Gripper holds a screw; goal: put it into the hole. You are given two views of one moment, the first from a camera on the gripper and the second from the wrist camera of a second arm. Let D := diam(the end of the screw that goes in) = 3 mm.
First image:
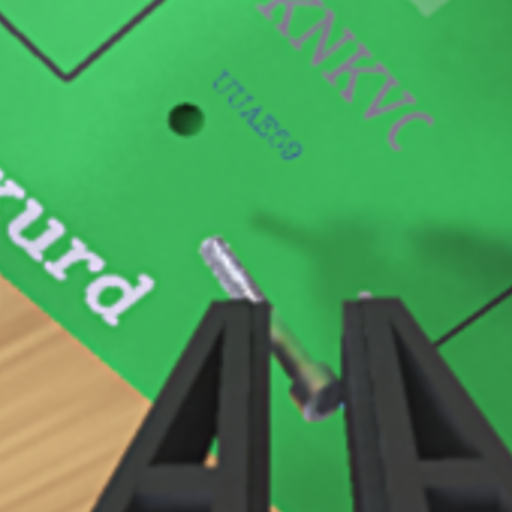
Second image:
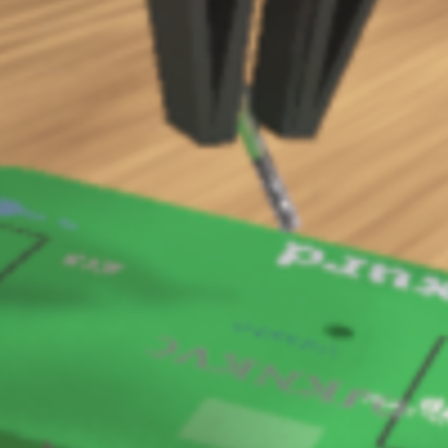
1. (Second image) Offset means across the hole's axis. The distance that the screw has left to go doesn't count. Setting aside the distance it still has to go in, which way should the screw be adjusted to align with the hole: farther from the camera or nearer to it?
Nearer

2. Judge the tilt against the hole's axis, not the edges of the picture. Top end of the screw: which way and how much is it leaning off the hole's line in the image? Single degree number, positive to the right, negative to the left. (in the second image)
-28°

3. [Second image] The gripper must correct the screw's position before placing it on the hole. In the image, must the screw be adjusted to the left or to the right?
To the right

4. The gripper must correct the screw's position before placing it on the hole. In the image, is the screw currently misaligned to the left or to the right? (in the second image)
To the left

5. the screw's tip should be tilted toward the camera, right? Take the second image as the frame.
yes

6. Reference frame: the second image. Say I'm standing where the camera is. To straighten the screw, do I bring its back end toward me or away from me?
Away

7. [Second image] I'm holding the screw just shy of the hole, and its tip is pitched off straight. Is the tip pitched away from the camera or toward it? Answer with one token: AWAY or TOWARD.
AWAY
